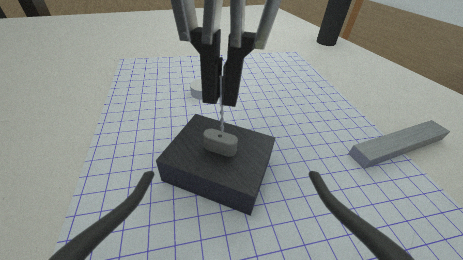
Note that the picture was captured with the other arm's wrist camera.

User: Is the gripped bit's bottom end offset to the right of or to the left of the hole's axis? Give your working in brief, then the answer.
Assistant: Lower end at (222, 131), hole at (220, 135)
Gap along the axis ≈ 8.9 mm
Pushed straight in, it lands at (221, 138)
Its miss has a component of 1.8 px right
Scale that way ≈ 1.05 px/mm
Offset = 1.8 / 1.05 = 1.7 mm
So: right
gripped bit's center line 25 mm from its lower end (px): (221, 110)
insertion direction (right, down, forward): [-0.05, 0.74, 0.67]
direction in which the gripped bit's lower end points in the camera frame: [-0.02, 0.72, 0.70]
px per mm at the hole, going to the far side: 0.7
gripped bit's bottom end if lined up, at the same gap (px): (220, 129)
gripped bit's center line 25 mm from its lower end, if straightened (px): (222, 109)
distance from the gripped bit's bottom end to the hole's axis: 3.7 mm
